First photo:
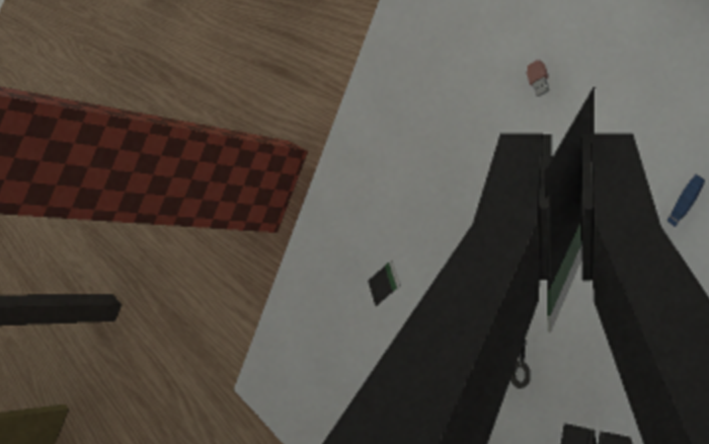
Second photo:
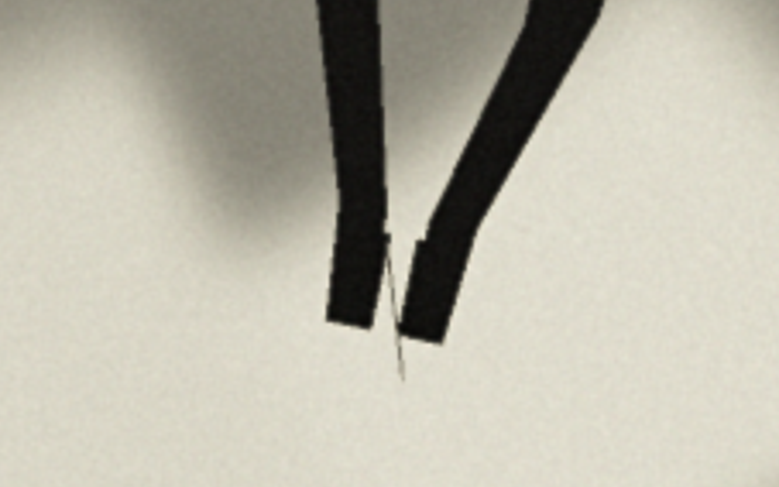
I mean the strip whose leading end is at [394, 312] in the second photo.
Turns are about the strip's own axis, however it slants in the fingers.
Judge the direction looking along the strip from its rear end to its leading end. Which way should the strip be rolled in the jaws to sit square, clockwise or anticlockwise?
Anticlockwise
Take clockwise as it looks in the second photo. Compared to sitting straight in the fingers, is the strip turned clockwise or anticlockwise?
Anticlockwise
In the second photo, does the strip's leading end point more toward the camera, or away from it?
Toward
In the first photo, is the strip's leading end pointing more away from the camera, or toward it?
Away
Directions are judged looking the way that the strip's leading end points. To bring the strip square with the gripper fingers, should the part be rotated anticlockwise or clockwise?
Anticlockwise
